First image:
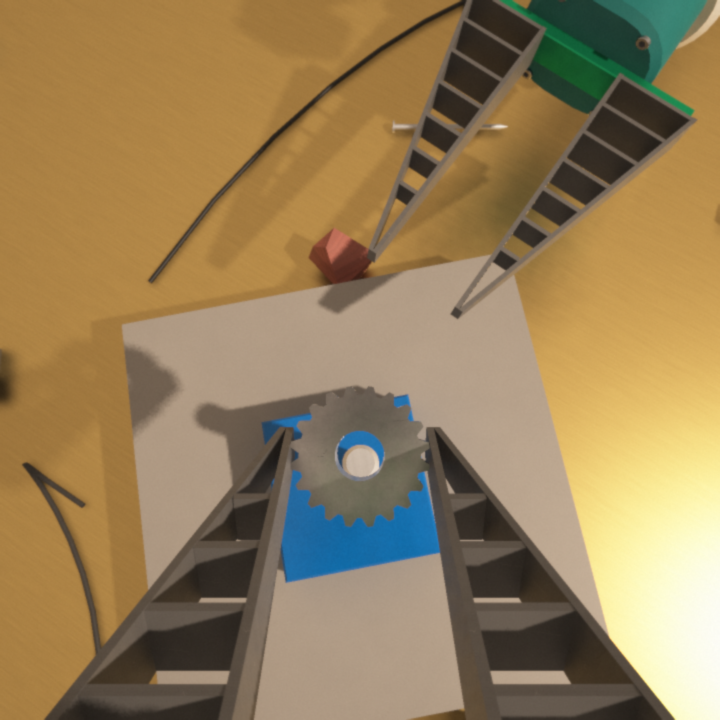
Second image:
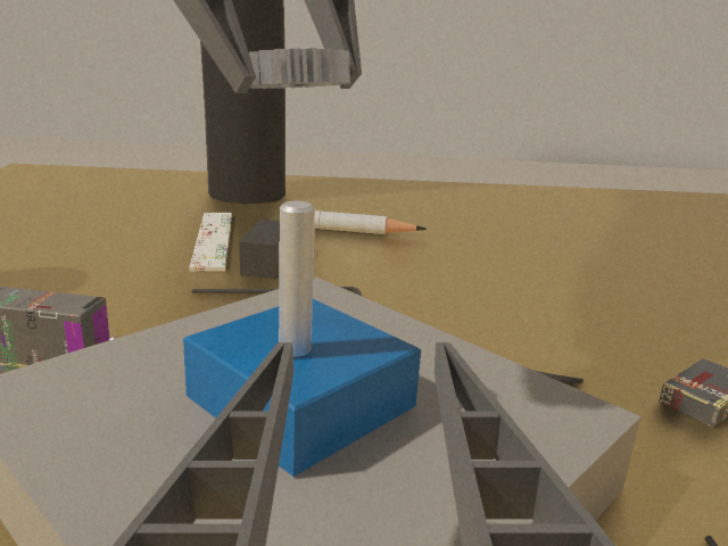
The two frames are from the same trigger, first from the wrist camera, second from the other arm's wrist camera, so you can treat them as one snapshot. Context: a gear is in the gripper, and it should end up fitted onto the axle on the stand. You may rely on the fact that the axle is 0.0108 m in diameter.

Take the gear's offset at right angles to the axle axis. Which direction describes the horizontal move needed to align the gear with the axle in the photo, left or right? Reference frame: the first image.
Left
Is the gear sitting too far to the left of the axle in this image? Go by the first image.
No
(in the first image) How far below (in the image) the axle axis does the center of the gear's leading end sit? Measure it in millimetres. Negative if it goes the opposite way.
0.0
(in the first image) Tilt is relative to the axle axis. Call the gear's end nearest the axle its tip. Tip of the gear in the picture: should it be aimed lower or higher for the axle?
lower
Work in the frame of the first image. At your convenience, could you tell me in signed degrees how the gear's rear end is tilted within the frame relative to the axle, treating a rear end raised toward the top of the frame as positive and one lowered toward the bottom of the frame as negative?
-8.6°
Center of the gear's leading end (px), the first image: [360, 453]
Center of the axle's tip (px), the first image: [360, 462]
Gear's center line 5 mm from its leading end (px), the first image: [360, 454]
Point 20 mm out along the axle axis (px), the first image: [358, 457]
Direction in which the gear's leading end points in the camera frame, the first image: [0.02, 0.08, 1.00]
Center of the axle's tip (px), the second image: [297, 204]
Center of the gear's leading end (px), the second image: [296, 85]
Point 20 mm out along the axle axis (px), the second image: [298, 138]
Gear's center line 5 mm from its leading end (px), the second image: [295, 67]
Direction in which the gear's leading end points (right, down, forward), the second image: [0.04, 0.97, 0.24]
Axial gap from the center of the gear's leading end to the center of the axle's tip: 35.3 mm
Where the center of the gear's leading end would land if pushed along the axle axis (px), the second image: [294, 204]
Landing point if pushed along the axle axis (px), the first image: [364, 462]
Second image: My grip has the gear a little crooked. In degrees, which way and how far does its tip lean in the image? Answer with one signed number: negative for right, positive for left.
-4.6°
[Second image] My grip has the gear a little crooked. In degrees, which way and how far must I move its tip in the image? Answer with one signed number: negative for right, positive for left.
4.6°
